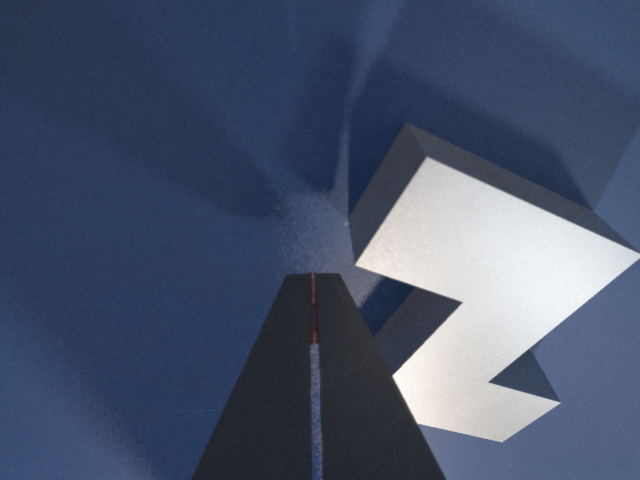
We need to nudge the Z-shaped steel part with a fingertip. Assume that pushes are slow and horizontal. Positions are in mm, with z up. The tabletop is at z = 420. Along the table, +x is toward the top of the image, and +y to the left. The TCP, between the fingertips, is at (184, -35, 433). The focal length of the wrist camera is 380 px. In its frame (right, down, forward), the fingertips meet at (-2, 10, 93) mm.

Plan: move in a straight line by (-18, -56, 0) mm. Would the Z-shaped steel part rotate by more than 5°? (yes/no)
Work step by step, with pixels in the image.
The push goes from (313, 279) to (515, 324).
In the image, it goes mostly right.
The center of mass is at (465, 320). Projected to the push's height, it's at (469, 330).
The push's line passes above the center of mass.
Pushing right, above the center of mass, turns it clockwise.
Answer: yes

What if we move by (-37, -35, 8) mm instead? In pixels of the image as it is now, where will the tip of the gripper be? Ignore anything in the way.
(435, 390)

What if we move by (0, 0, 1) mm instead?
(313, 283)

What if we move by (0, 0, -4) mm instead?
(312, 268)
